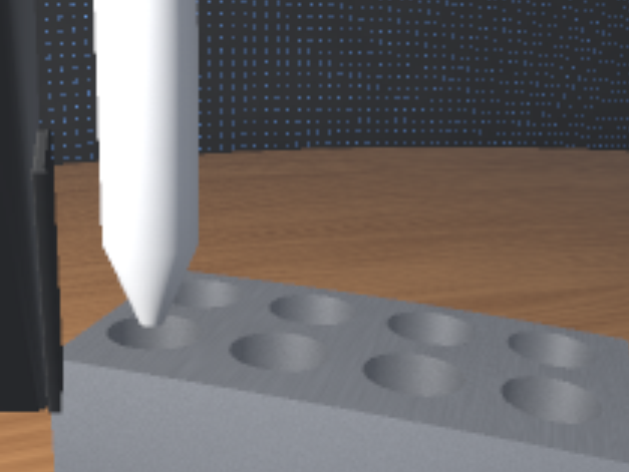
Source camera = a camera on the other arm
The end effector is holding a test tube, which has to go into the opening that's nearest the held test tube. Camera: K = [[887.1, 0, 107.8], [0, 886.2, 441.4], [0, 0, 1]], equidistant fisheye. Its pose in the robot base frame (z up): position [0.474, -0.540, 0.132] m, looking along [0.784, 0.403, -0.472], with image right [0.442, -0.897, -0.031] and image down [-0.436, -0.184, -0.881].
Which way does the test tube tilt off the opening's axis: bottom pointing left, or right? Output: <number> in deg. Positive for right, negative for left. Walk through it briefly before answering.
Bottom at (151, 322)
50 mm back along its center line: (148, 152)
If it were straight, that would be at (148, 152)
The difference has a component of 0.0 px left
At about 3.68 px/mm, that's 0.0 / 3.68 = 0.0 mm
Its upper end leans asin(0.0 / 50) = 0° that way
Final answer: 0
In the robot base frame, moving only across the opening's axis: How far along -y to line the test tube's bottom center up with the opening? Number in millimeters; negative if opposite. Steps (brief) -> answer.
Move right ≈ 0.9 mm, along [0.40, -0.91, 0.00]
Move to the far side ≈ -2.7 mm, along [0.91, 0.40, 0.00]
y: 0.9 × -0.91 + -2.7 × 0.4 = -1.9 mm
Final answer: 1.9
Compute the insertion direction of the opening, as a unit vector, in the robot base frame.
[0.00, 0.00, -1.00]
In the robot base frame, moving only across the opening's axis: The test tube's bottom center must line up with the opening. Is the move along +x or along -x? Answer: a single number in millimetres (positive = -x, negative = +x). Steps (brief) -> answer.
Move right ≈ 0.9 mm, along [0.40, -0.91, 0.00]
Move to the far side ≈ -2.7 mm, along [0.91, 0.40, 0.00]
x: 0.9 × 0.4 + -2.7 × 0.91 = -2.1 mm
Final answer: 2.1
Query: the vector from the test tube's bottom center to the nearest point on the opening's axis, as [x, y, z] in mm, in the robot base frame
[-2.1, -1.9, 0.0]
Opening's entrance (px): (154, 331)
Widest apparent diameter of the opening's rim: 97 px
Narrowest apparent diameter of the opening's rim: 35 px
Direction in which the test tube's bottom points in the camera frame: [0.03, 0.88, 0.47]
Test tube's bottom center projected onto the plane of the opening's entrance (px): (151, 328)
